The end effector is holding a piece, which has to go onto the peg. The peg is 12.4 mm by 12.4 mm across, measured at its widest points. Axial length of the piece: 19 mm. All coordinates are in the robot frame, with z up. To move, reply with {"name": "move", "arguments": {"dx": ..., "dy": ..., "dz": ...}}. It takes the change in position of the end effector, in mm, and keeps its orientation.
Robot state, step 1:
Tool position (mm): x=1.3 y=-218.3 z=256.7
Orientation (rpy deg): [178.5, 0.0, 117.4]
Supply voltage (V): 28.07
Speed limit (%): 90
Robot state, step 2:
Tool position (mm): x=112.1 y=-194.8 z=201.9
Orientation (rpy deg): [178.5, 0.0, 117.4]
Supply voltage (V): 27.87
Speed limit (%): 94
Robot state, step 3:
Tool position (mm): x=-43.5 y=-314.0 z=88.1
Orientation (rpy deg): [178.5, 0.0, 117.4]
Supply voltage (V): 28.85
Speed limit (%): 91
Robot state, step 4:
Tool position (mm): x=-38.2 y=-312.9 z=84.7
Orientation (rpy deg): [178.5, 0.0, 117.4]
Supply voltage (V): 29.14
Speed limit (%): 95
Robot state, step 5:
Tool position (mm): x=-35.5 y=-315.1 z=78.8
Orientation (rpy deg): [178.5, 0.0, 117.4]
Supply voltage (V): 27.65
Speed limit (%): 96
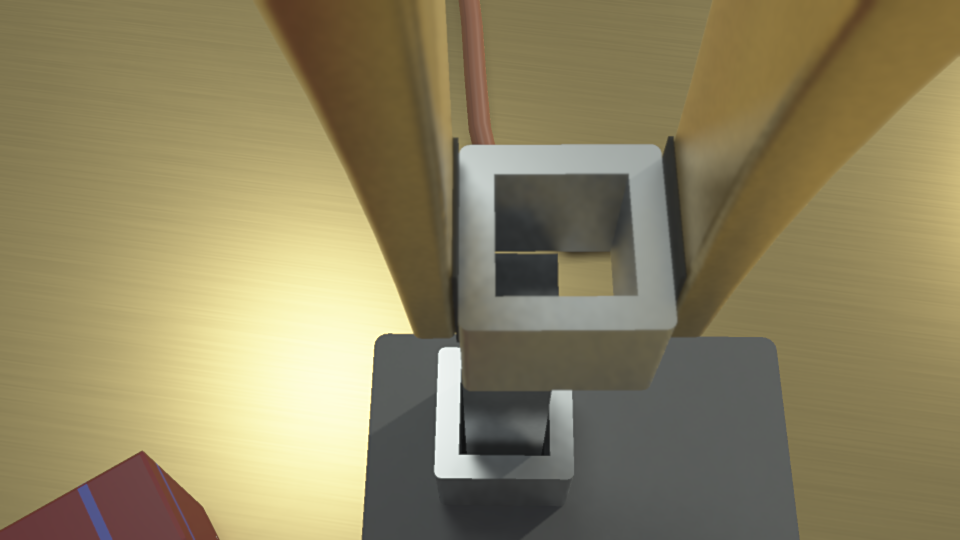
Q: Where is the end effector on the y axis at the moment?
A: -315.1 mm
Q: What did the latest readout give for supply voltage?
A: 27.65 V
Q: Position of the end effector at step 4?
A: x=-38.2 y=-312.9 z=84.7
